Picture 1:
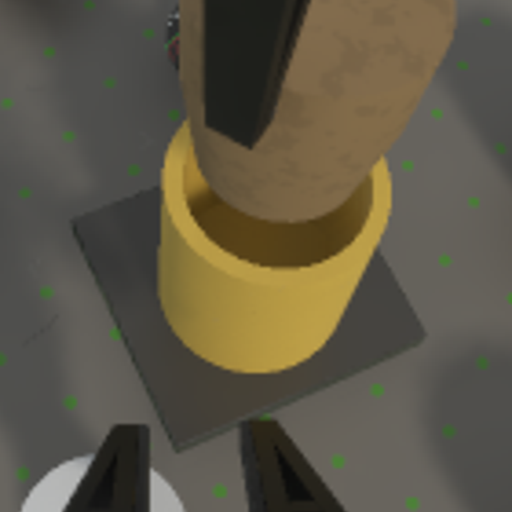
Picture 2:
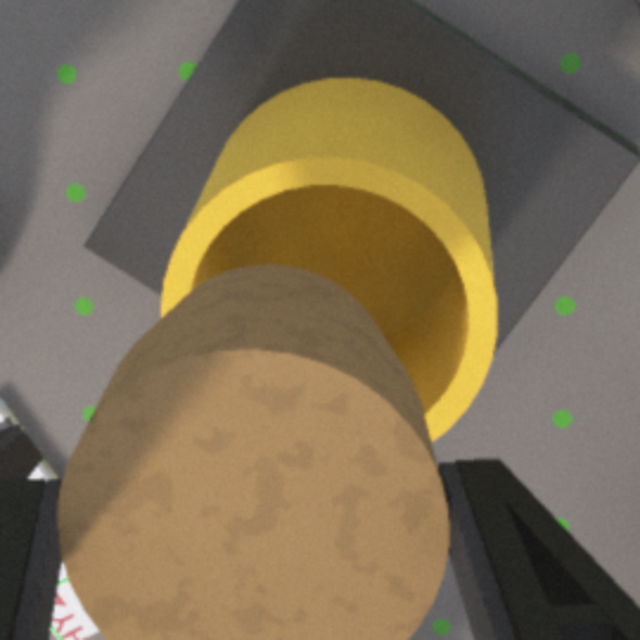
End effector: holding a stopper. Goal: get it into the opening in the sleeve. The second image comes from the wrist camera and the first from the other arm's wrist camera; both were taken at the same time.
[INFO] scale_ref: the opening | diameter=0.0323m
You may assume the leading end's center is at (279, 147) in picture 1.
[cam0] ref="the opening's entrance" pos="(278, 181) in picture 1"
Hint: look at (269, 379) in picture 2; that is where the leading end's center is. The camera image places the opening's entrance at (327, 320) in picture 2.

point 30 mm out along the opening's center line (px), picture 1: (304, 76)
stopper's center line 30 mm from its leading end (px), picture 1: (313, 13)
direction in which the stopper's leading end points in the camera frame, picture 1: [-0.04, 0.41, 0.91]
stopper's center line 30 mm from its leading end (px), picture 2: (254, 506)
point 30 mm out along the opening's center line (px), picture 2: (308, 424)
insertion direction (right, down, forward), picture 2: [0.14, -0.32, 0.94]
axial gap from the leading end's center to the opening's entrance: 17.8 mm
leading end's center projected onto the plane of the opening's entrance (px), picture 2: (283, 322)
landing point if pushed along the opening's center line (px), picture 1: (265, 203)
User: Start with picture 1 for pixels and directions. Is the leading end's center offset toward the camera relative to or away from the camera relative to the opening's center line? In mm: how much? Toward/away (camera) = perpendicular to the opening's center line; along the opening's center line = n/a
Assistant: toward, 4.9 mm
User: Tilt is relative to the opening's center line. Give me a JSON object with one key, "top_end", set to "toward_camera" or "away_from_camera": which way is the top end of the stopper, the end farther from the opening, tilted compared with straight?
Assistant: {"top_end": "away_from_camera"}
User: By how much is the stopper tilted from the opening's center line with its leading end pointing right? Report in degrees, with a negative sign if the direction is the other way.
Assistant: -1
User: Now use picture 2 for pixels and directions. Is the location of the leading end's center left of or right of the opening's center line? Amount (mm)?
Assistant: left, 4.8 mm
